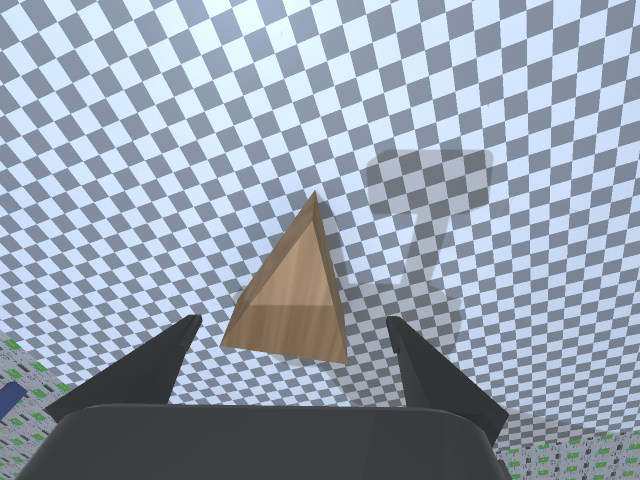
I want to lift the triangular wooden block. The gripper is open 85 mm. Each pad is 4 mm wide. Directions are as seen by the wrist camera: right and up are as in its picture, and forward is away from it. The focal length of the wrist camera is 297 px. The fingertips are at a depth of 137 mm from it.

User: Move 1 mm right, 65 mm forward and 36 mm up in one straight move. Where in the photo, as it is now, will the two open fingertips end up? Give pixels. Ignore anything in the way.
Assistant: (241, 239) and (366, 240)

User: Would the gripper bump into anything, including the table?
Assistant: Yes
